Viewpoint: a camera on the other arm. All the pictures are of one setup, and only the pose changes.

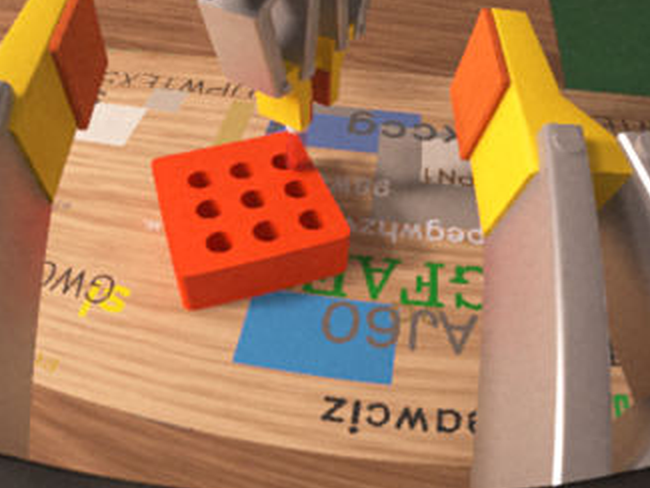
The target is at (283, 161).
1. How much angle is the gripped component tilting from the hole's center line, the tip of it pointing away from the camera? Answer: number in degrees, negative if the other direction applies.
0
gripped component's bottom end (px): (297, 166)
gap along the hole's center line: 0.9 mm

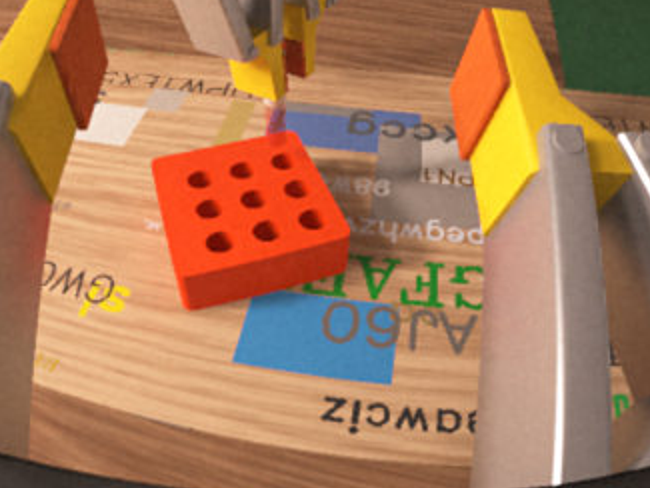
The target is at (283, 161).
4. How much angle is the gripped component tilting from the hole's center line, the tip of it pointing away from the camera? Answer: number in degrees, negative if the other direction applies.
1
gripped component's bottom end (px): (276, 140)
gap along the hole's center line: 11.2 mm

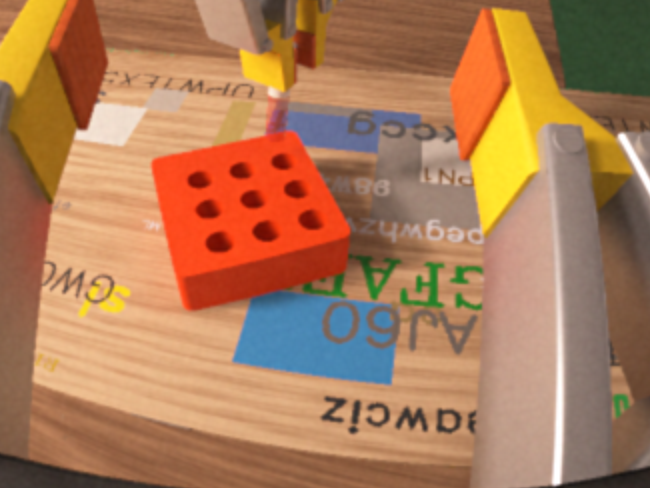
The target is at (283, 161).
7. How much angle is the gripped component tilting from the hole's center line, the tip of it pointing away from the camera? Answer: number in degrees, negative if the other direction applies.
-8
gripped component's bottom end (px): (275, 137)
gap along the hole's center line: 12.5 mm

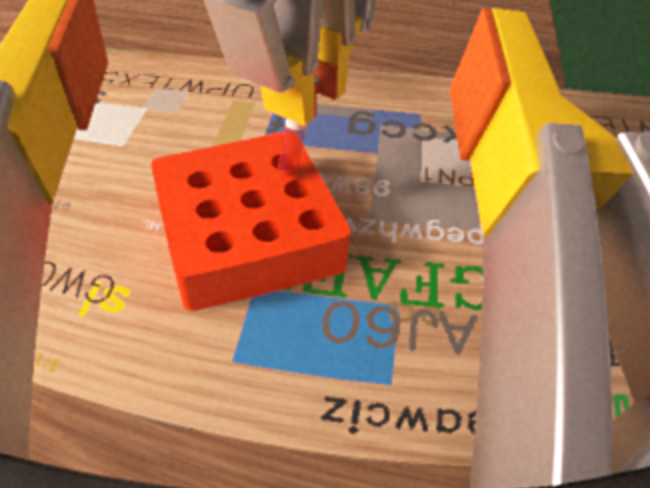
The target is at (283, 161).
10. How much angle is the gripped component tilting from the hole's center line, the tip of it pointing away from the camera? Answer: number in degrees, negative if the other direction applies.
-16
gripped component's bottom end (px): (287, 171)
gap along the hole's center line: 2.5 mm

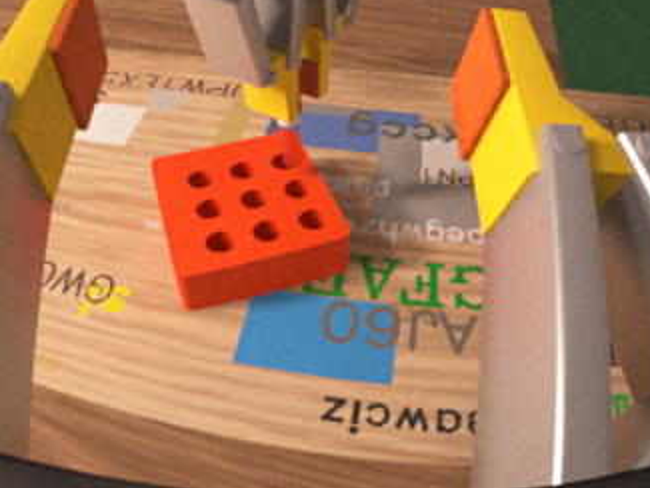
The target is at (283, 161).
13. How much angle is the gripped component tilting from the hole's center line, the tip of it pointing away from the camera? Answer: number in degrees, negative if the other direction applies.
-4
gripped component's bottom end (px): (294, 162)
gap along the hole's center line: 6.8 mm

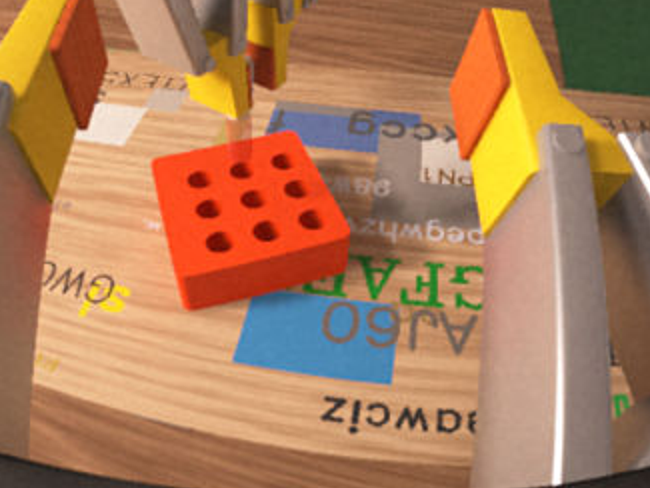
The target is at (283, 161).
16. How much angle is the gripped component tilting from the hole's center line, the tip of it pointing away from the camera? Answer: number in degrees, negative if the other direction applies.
5
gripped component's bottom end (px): (240, 156)
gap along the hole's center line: 28.7 mm

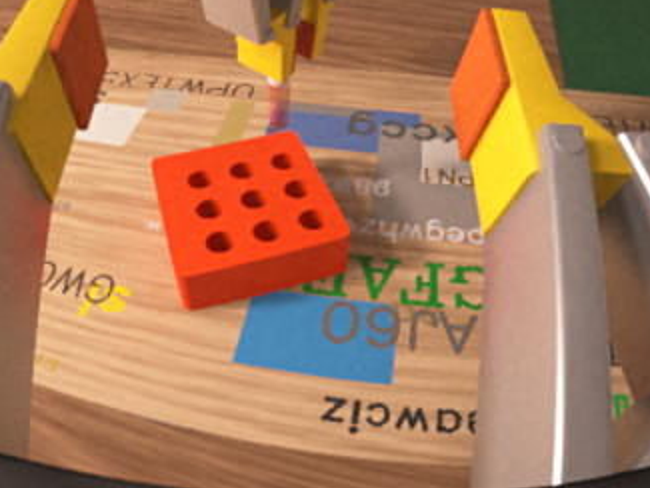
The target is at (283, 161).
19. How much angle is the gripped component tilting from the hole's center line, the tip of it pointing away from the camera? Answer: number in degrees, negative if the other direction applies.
0
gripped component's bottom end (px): (280, 123)
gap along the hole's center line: 23.2 mm
